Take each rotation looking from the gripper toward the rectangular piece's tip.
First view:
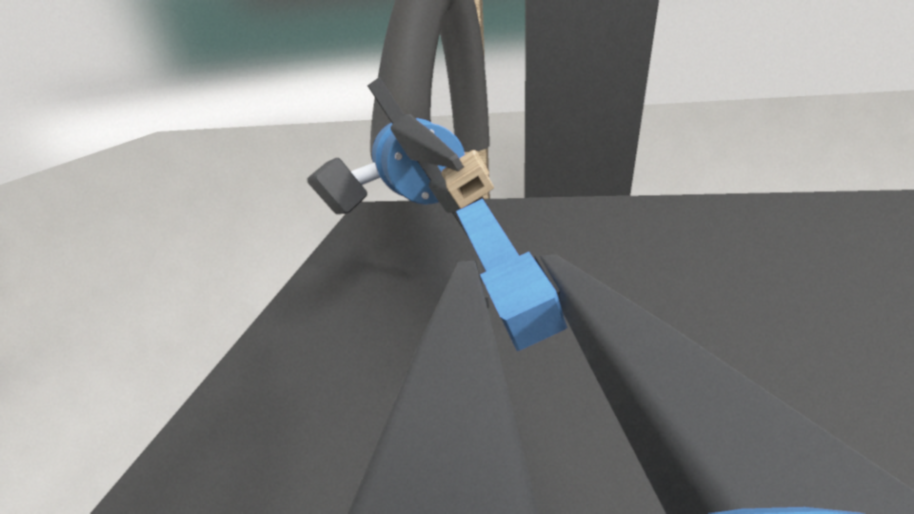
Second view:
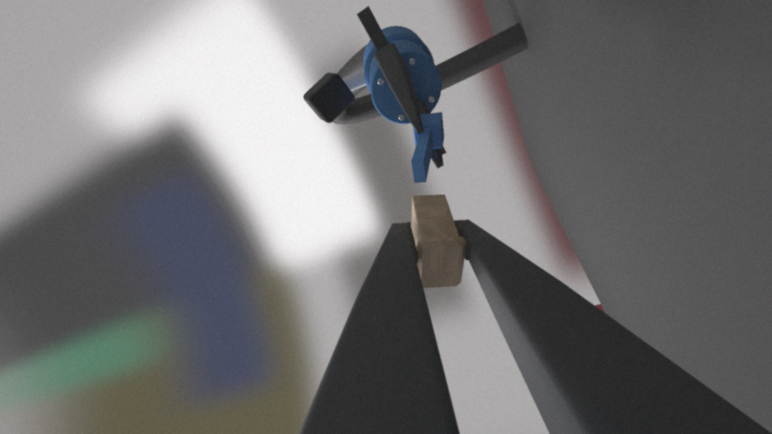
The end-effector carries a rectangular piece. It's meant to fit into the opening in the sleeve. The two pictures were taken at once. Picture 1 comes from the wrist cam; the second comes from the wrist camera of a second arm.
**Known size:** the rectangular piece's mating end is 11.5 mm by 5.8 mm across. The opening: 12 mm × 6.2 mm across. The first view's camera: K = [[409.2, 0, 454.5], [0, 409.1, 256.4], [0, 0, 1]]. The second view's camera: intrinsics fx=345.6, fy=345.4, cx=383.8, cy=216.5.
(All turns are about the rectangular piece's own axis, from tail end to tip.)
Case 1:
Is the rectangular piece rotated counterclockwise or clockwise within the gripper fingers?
counterclockwise
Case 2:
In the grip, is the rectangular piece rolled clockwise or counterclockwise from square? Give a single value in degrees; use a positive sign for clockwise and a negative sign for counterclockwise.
-19
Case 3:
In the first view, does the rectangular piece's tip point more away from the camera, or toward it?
away
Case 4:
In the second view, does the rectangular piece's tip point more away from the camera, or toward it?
toward
